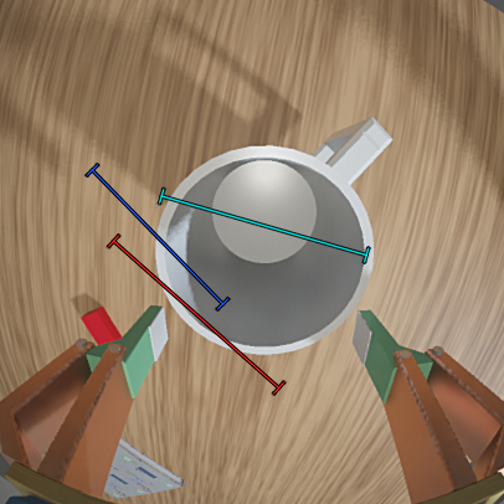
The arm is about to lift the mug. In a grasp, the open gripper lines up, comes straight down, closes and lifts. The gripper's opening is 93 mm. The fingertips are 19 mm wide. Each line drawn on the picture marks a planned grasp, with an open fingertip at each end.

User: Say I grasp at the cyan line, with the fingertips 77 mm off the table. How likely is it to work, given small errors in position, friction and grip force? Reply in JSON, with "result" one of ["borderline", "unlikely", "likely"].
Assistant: {"result": "likely"}
